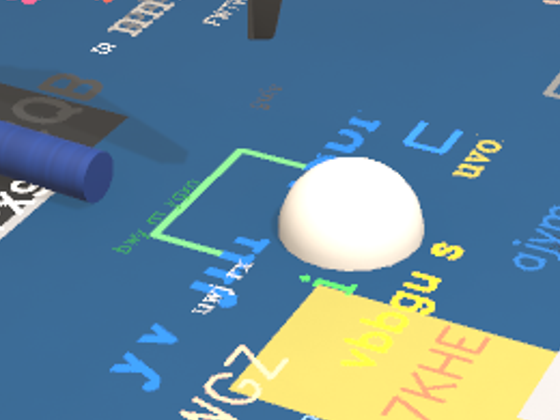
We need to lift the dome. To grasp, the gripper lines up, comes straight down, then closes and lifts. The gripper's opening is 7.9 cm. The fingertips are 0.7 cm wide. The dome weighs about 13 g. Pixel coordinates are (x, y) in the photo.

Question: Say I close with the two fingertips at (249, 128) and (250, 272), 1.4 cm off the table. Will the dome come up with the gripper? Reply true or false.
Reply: false
